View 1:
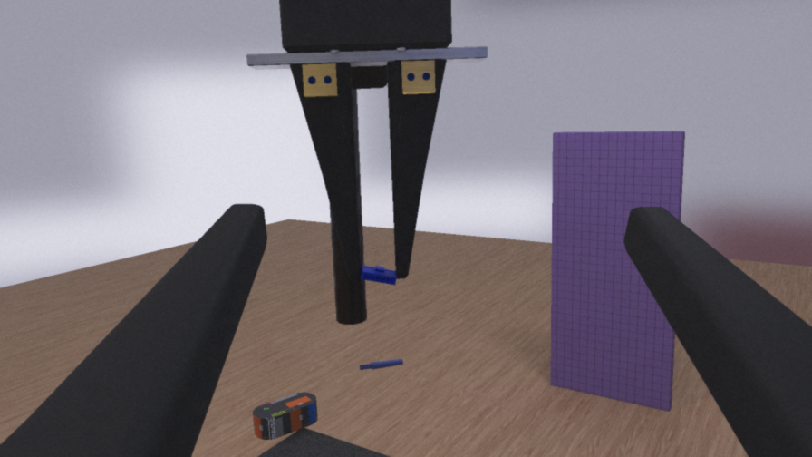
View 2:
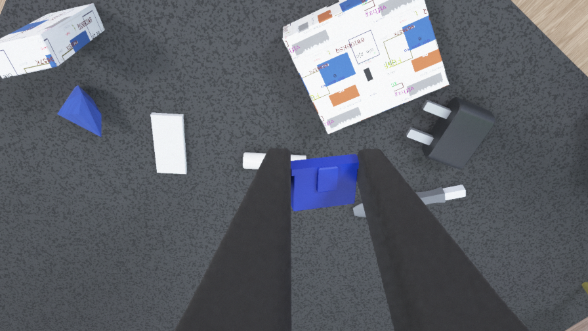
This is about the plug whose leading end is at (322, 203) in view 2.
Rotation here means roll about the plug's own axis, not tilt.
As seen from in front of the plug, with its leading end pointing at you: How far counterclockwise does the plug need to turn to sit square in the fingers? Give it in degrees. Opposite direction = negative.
13
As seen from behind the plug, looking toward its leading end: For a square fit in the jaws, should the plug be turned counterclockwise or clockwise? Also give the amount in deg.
13 deg clockwise
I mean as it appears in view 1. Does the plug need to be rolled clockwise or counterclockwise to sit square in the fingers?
Counterclockwise
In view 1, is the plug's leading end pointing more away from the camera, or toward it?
Toward
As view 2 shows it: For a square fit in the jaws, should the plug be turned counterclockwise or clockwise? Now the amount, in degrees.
13 deg clockwise
